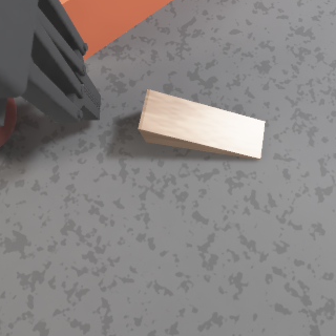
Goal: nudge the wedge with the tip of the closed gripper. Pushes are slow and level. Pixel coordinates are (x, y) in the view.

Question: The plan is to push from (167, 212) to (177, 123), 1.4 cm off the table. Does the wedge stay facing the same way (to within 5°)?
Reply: No
